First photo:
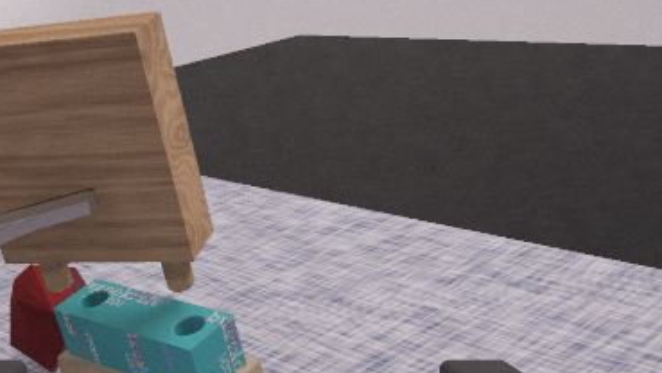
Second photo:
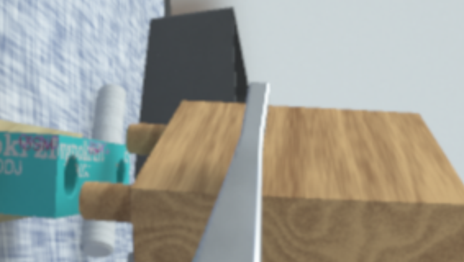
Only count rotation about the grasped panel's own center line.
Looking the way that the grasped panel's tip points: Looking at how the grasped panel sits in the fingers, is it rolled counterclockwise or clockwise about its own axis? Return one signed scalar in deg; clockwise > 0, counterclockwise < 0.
26
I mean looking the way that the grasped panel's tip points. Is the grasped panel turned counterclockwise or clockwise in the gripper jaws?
clockwise
